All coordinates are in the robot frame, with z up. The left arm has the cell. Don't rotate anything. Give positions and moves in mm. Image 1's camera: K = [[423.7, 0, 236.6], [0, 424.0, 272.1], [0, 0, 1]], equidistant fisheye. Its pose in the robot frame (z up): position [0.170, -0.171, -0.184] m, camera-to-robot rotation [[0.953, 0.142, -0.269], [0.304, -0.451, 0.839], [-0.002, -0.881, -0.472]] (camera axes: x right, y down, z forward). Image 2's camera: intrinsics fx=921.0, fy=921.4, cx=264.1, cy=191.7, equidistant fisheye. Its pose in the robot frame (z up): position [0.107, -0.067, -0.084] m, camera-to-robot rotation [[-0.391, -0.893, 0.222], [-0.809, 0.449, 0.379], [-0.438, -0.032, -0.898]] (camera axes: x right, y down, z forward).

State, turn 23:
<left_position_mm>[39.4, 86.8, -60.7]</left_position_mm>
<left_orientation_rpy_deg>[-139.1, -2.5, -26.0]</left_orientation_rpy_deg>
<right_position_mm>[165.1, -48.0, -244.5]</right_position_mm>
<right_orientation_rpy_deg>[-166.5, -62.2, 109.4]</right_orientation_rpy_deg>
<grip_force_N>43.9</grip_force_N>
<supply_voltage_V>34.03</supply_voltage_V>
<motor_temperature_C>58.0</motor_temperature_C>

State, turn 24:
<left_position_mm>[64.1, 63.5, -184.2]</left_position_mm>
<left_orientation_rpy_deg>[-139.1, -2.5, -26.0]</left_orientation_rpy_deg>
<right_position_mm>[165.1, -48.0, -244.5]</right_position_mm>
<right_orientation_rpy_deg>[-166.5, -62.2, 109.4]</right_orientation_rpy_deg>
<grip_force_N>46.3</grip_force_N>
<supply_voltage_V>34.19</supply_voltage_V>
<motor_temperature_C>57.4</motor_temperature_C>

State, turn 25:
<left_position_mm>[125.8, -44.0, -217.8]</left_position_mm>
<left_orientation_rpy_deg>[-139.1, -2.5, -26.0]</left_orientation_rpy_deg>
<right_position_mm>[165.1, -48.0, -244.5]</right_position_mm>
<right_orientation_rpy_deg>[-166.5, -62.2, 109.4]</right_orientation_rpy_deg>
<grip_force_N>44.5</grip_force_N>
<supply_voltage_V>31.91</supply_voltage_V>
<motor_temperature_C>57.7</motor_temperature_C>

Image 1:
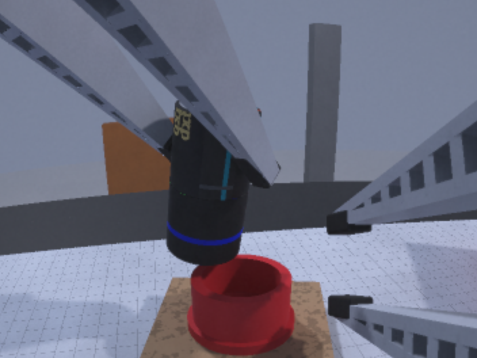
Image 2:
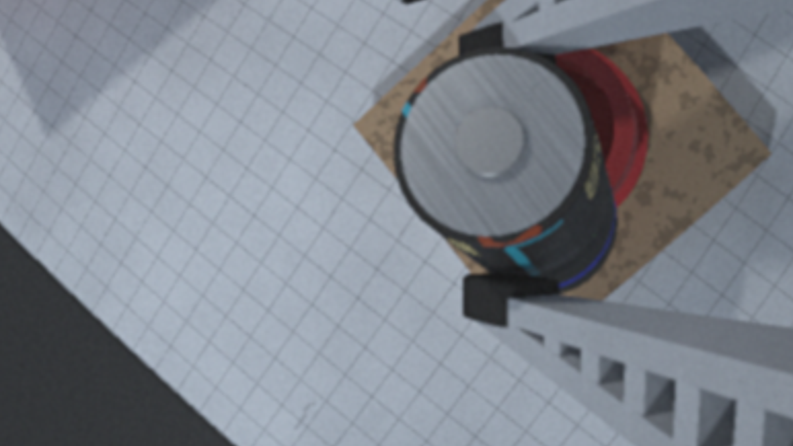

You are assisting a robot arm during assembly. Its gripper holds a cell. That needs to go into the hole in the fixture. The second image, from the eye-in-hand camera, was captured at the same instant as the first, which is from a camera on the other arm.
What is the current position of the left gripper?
[125.8, -44.0, -217.8]

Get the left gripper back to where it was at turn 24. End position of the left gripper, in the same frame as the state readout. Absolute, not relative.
[64.1, 63.5, -184.2]

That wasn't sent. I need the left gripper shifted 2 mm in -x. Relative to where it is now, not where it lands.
[-2.0, 0.0, 0.0]

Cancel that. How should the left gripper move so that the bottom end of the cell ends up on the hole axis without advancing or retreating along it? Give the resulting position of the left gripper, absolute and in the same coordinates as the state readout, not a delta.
[141.8, -50.2, -217.8]

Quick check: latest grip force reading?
44.5 N
